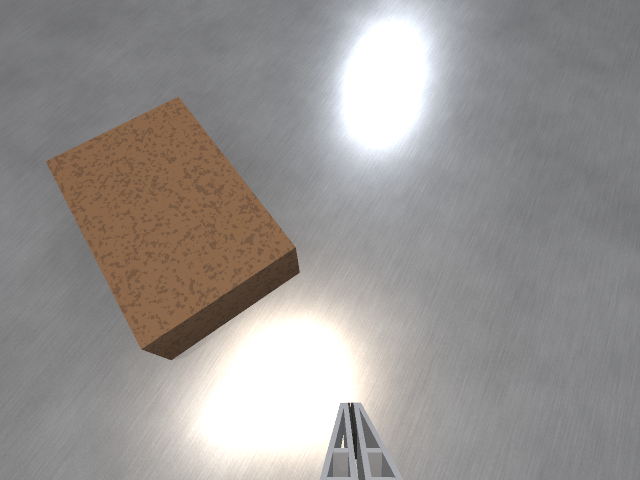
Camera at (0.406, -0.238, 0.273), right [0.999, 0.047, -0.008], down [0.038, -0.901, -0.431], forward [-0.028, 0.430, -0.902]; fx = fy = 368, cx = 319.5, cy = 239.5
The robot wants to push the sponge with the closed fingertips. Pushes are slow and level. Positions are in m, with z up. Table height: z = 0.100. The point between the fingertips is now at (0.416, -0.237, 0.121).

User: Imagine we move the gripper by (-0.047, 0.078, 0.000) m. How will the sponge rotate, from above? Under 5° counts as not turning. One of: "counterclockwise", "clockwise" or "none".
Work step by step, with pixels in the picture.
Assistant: The push goes from (350, 414) to (251, 224).
In the picture, it goes mostly up.
The center of mass is at (175, 218). Projected to the push's height, it's at (170, 211).
The push's line passes right of the center of mass.
Pushing up, right of the center of mass, turns it counterclockwise.
Answer: counterclockwise

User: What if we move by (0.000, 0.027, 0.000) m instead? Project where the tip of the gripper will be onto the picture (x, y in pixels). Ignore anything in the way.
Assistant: (351, 340)

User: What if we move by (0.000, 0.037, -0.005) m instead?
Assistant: (350, 317)
